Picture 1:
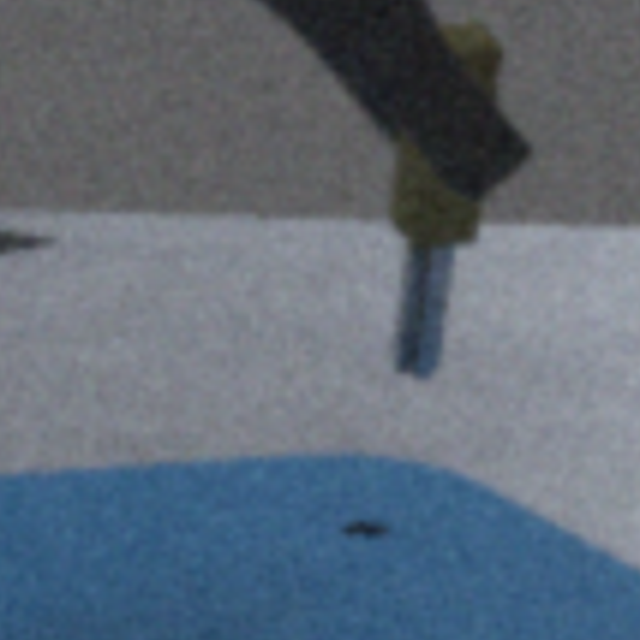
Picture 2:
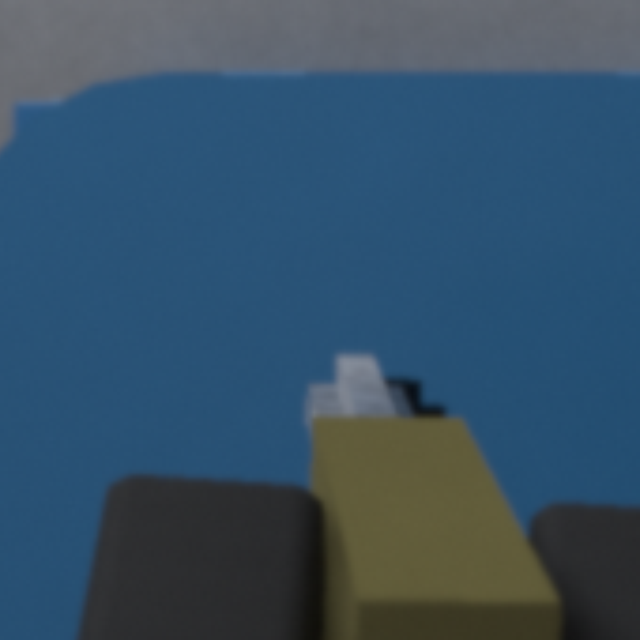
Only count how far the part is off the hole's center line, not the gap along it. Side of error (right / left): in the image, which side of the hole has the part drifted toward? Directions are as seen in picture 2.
Right

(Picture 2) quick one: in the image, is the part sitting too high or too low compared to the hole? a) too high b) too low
a

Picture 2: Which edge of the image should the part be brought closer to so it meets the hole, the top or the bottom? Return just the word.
bottom

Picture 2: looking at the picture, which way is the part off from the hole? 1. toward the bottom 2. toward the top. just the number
2

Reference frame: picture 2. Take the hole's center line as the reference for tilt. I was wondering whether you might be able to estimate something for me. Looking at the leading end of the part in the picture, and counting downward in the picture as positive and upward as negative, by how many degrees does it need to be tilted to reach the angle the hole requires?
+4.5°

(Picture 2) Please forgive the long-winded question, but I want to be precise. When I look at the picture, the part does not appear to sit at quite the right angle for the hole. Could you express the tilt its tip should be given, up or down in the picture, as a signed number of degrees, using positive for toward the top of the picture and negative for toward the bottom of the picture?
-4.5°

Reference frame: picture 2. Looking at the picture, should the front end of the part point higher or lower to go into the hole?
lower

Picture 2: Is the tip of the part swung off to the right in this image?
No.

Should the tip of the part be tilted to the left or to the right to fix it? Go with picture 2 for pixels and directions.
The tip should be tilted to the right.
